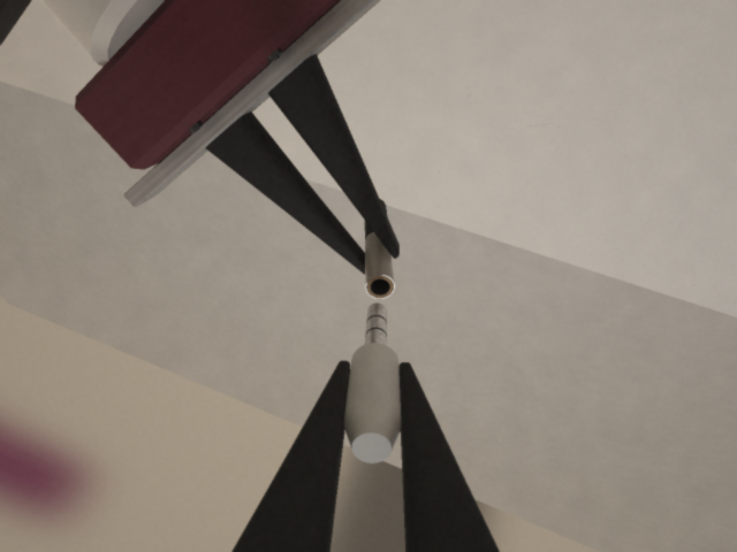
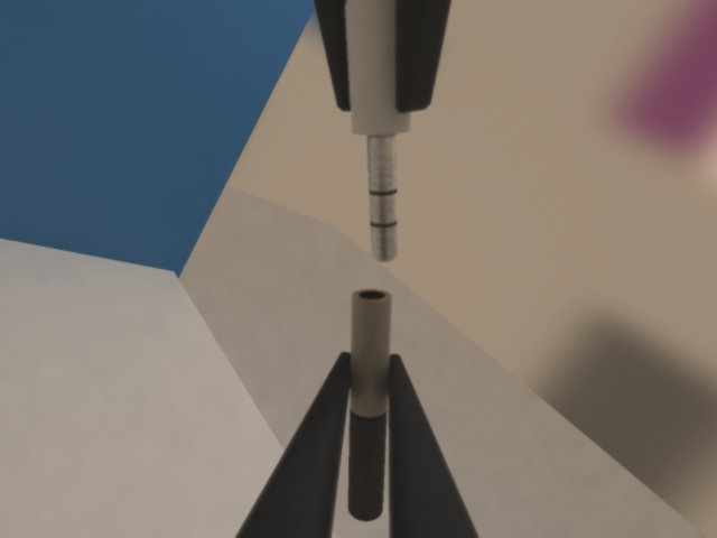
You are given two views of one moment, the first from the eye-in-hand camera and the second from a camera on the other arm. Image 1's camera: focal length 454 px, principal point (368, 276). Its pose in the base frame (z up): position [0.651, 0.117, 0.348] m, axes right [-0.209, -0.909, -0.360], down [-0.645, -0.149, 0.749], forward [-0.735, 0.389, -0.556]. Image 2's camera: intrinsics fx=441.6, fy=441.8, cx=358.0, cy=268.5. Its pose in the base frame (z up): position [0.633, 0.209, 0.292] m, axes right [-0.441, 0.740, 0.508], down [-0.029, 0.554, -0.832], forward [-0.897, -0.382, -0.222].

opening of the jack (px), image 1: (380, 287)
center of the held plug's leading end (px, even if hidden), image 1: (377, 310)
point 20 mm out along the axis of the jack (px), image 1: (382, 324)
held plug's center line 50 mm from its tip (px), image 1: (372, 413)
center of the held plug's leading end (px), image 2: (384, 258)
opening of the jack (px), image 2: (371, 295)
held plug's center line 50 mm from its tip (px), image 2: (378, 25)
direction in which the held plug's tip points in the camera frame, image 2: [0.05, 0.91, 0.41]
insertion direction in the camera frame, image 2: [-0.02, 0.96, 0.26]
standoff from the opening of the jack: 8.9 mm
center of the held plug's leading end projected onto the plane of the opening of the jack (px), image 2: (383, 293)
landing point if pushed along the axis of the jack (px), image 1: (376, 294)
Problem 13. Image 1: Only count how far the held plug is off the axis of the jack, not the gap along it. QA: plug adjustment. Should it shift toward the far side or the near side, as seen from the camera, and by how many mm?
Near side, 3.0 mm
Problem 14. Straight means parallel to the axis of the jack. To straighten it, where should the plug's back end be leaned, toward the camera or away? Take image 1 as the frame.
It should be leaned away from the camera.
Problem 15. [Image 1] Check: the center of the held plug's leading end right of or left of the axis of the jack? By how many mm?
left, 1.4 mm
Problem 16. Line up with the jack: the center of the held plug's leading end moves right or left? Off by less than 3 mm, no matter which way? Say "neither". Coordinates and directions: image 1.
neither
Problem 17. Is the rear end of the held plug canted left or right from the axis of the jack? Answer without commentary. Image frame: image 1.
left
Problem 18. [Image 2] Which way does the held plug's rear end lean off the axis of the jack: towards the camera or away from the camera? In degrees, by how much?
towards, 9.3 degrees
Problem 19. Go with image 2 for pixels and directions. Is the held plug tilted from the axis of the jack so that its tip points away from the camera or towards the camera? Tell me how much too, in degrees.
away, 9.3 degrees
